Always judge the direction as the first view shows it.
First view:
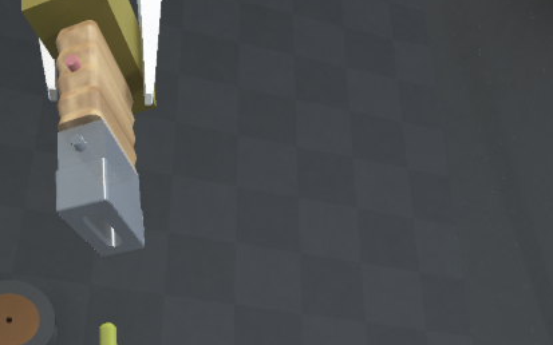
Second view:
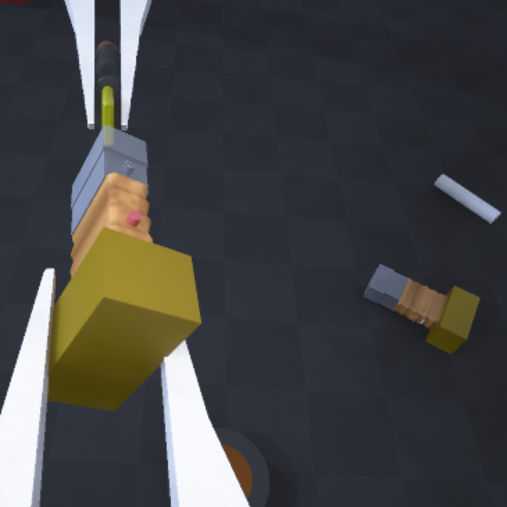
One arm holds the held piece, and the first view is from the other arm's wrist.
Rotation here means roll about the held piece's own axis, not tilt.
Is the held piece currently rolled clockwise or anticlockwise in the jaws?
Anticlockwise
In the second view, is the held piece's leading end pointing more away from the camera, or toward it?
Away
